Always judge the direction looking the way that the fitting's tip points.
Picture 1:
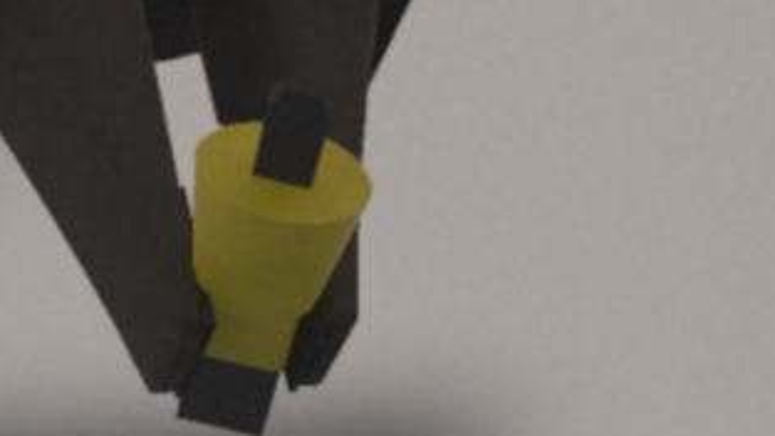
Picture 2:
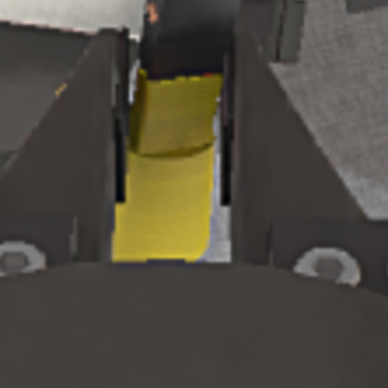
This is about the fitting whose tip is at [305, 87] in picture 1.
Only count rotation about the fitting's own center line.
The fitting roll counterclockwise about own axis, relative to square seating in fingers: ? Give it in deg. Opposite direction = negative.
22.9

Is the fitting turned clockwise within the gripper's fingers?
no
